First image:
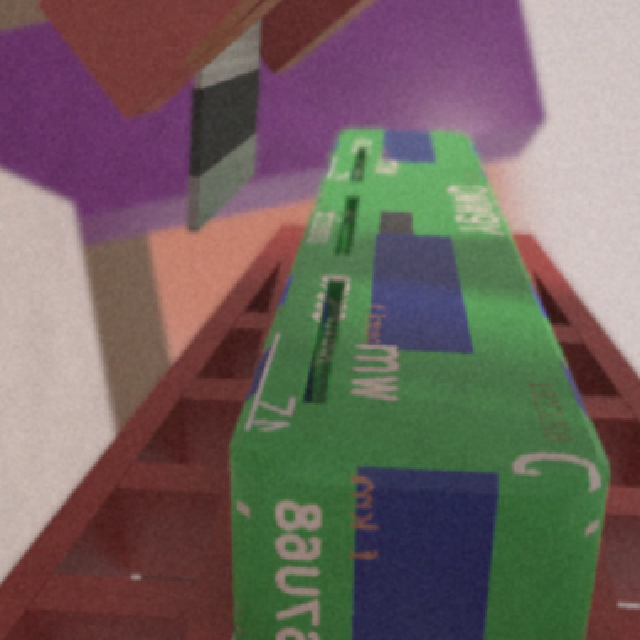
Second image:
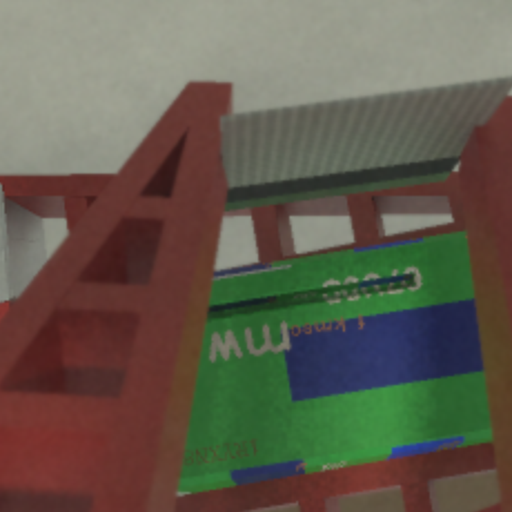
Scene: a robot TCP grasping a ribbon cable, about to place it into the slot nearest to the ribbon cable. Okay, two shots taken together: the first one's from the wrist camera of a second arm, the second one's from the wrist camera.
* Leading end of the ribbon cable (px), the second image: (334, 192)
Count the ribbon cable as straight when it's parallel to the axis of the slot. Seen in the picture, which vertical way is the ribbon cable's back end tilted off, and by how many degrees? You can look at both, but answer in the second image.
Down, 3.5°
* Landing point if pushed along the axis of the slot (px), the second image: (331, 216)
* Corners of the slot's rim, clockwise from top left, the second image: (196, 307), (413, 272), (416, 285), (198, 320)
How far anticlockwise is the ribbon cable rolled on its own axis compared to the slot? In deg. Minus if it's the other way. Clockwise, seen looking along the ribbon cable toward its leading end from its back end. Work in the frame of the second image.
-0.6
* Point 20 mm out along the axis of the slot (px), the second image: (307, 255)
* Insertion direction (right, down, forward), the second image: [0.05, 0.27, 0.96]
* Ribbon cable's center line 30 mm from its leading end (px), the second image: (365, 111)
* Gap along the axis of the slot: 9.6 mm
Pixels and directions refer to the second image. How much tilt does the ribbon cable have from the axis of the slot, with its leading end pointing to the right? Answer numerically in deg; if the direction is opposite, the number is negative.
-3.4
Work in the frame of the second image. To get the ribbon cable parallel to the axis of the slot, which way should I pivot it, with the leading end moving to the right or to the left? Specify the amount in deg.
Right, 3.4°
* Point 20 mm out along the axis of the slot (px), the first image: (330, 82)
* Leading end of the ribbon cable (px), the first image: (225, 198)
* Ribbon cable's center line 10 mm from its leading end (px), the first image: (232, 76)
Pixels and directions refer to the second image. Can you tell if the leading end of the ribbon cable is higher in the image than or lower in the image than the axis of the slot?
Higher
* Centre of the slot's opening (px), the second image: (306, 296)
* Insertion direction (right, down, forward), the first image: [-0.02, 0.93, 0.36]
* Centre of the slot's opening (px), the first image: (326, 329)
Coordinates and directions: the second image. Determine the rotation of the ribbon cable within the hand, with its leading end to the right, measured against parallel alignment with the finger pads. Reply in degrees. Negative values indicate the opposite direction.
-3.7
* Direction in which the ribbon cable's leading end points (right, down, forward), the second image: [-0.01, 0.21, 0.98]
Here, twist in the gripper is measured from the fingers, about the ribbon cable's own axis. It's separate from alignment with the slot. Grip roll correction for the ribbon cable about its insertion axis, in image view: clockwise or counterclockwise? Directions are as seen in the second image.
clockwise
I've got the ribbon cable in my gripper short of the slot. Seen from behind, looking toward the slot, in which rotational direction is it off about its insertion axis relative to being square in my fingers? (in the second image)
Counter-clockwise
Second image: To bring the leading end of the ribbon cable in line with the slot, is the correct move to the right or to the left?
Left
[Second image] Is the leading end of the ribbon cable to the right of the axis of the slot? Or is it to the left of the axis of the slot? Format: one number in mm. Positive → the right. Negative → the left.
3.2
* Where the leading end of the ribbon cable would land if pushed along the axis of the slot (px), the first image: (228, 305)
